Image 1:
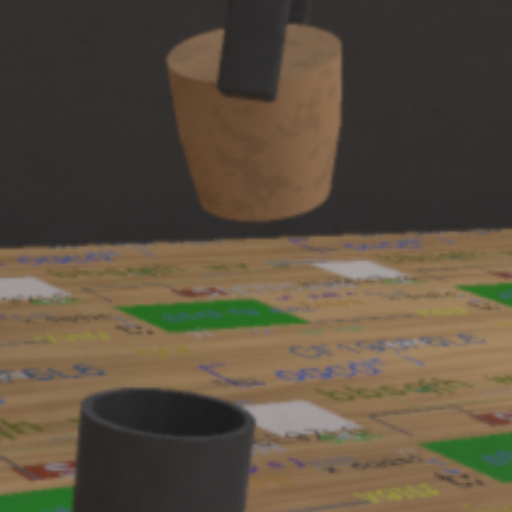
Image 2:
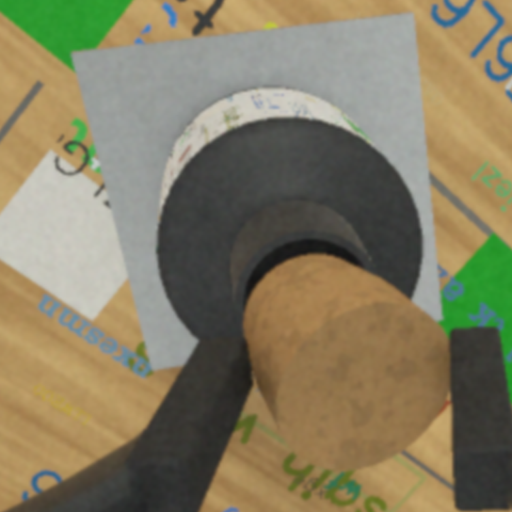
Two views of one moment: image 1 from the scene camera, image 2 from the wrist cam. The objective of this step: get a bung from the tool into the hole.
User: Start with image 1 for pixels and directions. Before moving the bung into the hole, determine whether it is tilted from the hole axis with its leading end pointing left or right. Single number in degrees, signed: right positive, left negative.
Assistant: 10
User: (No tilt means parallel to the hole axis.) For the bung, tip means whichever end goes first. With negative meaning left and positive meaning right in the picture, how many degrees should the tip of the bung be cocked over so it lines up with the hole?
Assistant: -10°
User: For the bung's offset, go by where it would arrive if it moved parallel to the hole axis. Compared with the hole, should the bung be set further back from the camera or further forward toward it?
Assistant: Further forward
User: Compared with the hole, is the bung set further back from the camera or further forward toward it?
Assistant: Further back
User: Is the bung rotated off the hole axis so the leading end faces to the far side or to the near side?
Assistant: far side
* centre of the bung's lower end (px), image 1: (264, 194)
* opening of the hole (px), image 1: (168, 412)
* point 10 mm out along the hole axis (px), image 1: (174, 352)
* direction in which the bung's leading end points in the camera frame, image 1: [0.09, 0.83, 0.56]
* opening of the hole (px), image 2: (310, 303)
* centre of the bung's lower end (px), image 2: (307, 316)
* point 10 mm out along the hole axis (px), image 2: (316, 321)
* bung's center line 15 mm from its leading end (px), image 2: (346, 363)
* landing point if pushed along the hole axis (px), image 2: (286, 248)
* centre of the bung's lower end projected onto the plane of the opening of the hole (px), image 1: (238, 416)
